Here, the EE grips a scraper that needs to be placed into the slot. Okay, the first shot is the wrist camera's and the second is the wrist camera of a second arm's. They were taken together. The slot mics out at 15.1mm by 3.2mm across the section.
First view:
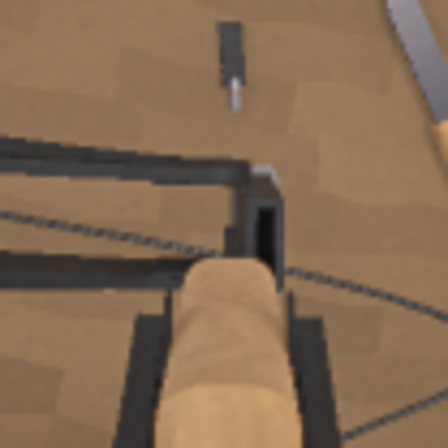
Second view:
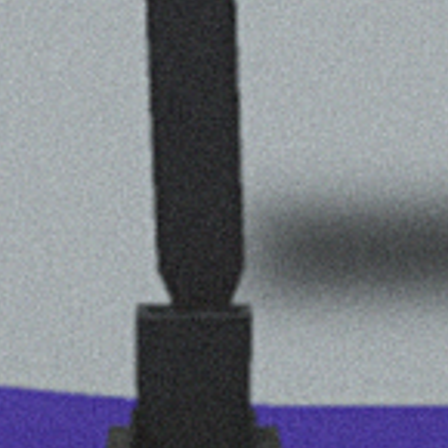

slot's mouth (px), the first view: x=265, y=245
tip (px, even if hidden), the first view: x=230, y=254
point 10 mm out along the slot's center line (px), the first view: x=268, y=254
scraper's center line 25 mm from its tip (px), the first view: x=229, y=274
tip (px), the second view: x=202, y=313
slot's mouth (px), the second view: x=193, y=310
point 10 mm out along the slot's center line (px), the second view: x=193, y=253
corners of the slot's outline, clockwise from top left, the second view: x=148, y=307, x=238, y=307, x=239, y=312, x=147, y=312
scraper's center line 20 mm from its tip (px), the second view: x=198, y=193
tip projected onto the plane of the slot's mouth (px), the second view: x=202, y=323
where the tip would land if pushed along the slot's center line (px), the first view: x=229, y=252

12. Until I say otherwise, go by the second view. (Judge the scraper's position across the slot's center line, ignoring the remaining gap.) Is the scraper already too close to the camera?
Yes

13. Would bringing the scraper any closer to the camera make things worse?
Yes

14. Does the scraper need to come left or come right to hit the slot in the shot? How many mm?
Left, 1 mm

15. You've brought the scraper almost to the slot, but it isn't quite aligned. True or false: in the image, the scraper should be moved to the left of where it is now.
True

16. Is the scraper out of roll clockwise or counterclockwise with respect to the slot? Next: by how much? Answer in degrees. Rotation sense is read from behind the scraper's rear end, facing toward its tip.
0 deg

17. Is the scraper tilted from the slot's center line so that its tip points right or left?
right

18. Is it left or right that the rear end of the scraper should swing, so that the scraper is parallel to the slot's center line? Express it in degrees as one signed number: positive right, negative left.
2

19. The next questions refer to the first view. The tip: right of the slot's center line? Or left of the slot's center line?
left

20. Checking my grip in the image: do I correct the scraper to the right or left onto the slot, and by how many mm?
Right, 7 mm
